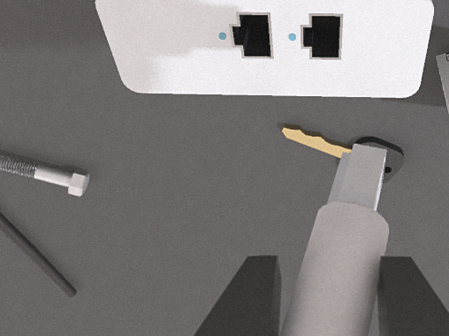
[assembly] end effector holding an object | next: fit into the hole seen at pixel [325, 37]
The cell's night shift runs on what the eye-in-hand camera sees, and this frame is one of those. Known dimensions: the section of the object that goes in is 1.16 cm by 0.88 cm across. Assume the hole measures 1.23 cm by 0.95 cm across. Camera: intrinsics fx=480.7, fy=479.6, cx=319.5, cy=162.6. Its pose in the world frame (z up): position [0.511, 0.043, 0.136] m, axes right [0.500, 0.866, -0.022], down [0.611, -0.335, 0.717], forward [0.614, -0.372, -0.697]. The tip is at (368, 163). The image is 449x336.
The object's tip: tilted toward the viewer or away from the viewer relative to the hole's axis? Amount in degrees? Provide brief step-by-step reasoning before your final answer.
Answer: If it were straight, the object would be seen about 46° from end-on
It's seen about 53° from end-on
Its back end leans 53 - 46 = 7° away from the viewer, so its tip points toward the viewer
So: 7 deg toward

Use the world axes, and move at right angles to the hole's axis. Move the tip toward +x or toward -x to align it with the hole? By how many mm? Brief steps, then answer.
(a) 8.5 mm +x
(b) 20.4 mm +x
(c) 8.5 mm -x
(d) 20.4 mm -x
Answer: Move to the right ≈ -9.3 mm, along [0.45, 0.89, 0.00]
Move away from the viewer ≈ -4.8 mm, along [0.89, -0.45, 0.00]
x: -9.3 × 0.45 + -4.8 × 0.89 = -8.5 mm
So: c

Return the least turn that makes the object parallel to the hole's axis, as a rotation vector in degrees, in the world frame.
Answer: [-15, 1, 0]

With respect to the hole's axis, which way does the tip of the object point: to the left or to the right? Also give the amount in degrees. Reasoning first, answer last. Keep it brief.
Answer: Tip at (368, 163)
30 mm back along its center line: (334, 299)
If it were straight, that would be at (377, 295)
The difference has a component of 43.5 px to the left
At about 6.01 px/mm, that's 43.5 / 6.01 = 7.2 mm
Its back end leans asin(7.2 / 30) = 14° that way, so its tip points to the right
So: 14 deg right

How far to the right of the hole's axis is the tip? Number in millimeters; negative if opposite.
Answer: 9.3

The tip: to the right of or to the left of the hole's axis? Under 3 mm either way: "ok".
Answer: Right

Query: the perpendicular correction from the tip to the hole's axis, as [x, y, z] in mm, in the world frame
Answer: [-8.4, -6.1, 0.0]

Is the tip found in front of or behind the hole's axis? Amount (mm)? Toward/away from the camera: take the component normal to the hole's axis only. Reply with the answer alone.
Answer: 4.8 mm behind

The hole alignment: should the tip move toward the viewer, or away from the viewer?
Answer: Toward

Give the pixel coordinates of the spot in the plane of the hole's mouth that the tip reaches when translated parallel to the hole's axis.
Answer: (361, 51)
